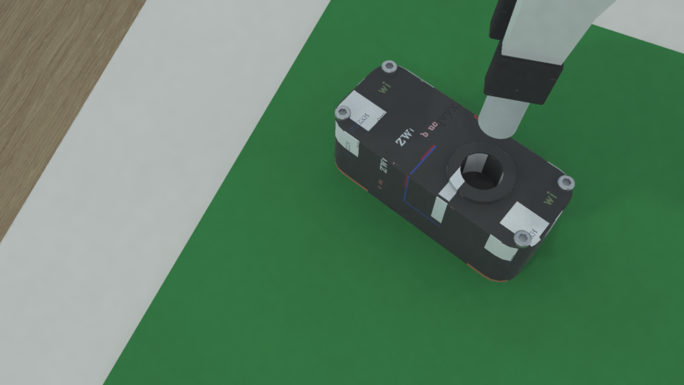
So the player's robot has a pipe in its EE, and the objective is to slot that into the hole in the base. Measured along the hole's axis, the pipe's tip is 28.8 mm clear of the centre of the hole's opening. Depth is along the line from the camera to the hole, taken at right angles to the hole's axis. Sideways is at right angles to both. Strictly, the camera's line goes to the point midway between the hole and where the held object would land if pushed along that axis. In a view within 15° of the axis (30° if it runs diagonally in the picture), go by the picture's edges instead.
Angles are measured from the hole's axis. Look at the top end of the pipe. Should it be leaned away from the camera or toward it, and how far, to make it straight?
Toward the camera, 6 degrees
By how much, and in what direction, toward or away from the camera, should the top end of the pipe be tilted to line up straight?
6° toward the camera
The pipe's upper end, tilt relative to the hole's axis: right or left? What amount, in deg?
right, 2°
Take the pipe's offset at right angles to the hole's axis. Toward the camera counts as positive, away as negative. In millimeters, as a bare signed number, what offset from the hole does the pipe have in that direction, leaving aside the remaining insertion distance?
-3.6
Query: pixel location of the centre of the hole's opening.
(481, 170)
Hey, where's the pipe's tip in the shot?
(497, 123)
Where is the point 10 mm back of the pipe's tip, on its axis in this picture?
(505, 105)
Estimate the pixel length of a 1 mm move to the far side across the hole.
2.1
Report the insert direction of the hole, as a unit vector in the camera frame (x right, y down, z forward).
[-0.01, 0.47, 0.88]
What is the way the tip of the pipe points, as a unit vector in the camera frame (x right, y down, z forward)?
[-0.09, 0.53, 0.84]
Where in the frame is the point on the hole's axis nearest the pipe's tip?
(497, 131)
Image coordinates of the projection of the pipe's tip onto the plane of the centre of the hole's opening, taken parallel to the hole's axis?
(482, 162)
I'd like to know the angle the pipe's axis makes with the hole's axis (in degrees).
6°
